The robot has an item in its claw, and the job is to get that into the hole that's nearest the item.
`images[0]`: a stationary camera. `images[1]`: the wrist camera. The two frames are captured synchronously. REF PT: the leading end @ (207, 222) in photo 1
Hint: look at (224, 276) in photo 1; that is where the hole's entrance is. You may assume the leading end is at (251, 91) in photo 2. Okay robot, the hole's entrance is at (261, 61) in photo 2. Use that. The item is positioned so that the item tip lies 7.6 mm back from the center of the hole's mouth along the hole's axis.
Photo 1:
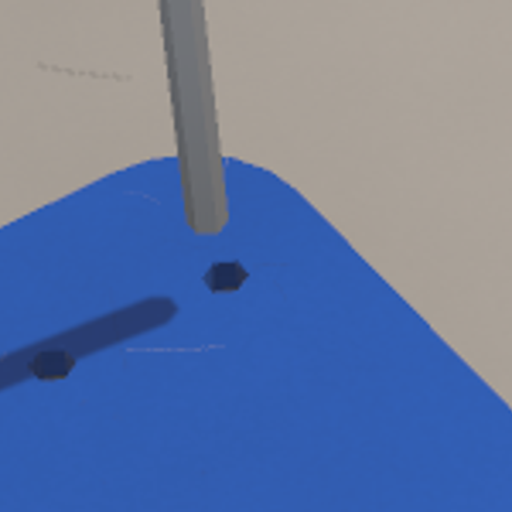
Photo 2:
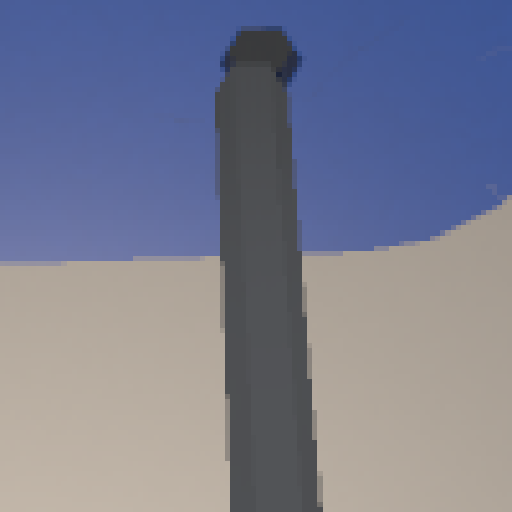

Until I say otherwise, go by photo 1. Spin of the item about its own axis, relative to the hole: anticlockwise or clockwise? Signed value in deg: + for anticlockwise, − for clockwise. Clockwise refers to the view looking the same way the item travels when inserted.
-2

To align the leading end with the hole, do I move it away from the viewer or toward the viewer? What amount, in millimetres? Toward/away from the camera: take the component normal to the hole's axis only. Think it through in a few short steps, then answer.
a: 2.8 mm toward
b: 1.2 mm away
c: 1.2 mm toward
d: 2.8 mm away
Photo 1: leading end at (207, 222), hole at (224, 276)
Photo 2: leading end at (251, 91), hole at (261, 61)
Let g be the gap along the axis, d the offset away from photo 1's camera, and s the offset to the right in photo 1
s ≈ -0.9 mm
In photo 1 it looks 4.6 mm out along the axis: 0.72 g + 0.7 d = 4.6
In photo 2 it looks -0.6 mm across the axis (right is positive): 0.87 d - 0.49 s = -0.6
Solving: g = 7.6 mm, d = -1.2 mm
Final answer: b
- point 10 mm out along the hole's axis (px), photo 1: (214, 190)
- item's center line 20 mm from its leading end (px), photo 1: (186, 44)
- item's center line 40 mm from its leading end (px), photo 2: (272, 451)
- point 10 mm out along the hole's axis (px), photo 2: (266, 135)
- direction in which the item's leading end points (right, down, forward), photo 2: [0.00, -0.48, 0.88]
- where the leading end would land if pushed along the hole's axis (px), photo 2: (248, 37)
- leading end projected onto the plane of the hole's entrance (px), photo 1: (215, 287)
